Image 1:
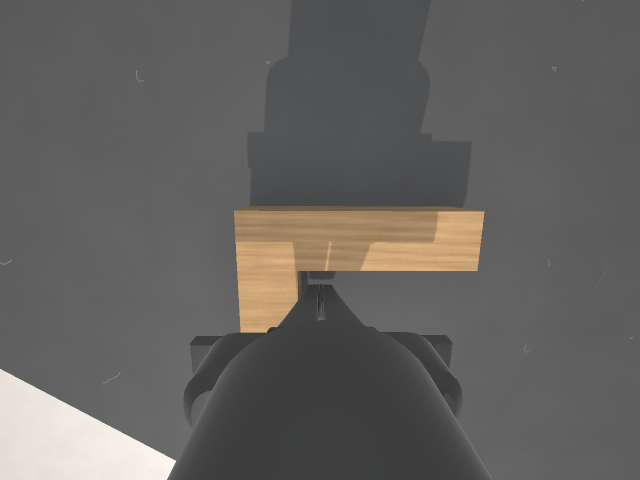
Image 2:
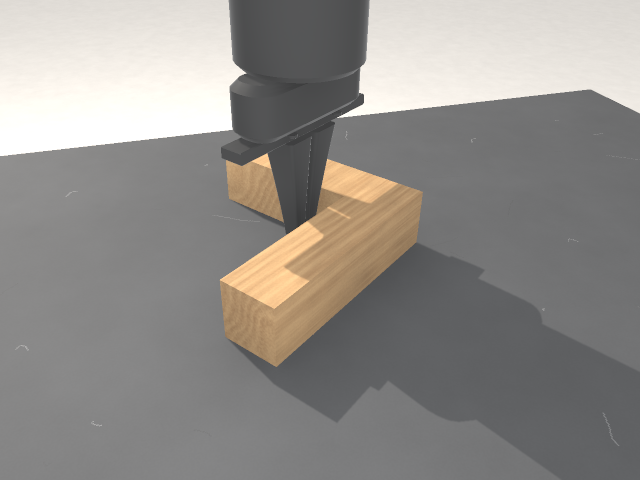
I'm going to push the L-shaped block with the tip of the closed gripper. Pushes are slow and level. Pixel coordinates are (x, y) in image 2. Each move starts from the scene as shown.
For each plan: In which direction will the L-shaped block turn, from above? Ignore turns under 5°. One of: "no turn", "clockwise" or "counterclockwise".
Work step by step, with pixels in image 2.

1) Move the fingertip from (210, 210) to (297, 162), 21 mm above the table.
Center of mass: (316, 225)
Looking along the push, its line passes 46 mm left of the center of mass.
Pushing on the left turns it clockwise.
Answer: clockwise

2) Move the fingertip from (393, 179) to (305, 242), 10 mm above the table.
Center of mass: (316, 225)
The line of the push goes through the center of mass.
That leaves almost no lever to turn it.
Answer: no turn

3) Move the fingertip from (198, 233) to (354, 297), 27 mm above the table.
Center of mass: (316, 225)
Looking along the push, its line passes 52 mm right of the center of mass.
Pushing on the right turns it counterclockwise.
Answer: counterclockwise

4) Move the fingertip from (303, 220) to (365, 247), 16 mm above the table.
Center of mass: (316, 225)
Looking along the push, its line passes 1 mm right of the center of mass.
That leaves almost no lever to turn it.
Answer: no turn

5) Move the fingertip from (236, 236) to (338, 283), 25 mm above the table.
Center of mass: (316, 225)
Looking along the push, its line passes 42 mm right of the center of mass.
Pushing on the right turns it counterclockwise.
Answer: counterclockwise

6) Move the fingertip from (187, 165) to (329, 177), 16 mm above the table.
Center of mass: (316, 225)
Looking along the push, its line passes 54 mm left of the center of mass.
Pushing on the left turns it clockwise.
Answer: clockwise

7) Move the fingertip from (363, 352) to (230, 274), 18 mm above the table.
Center of mass: (316, 225)
Looking along the push, its line passes 60 mm left of the center of mass.
Pushing on the left turns it clockwise.
Answer: clockwise

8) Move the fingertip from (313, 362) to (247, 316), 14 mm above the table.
Center of mass: (316, 225)
Looking along the push, its line passes 70 mm left of the center of mass.
Pushing on the left turns it clockwise.
Answer: clockwise
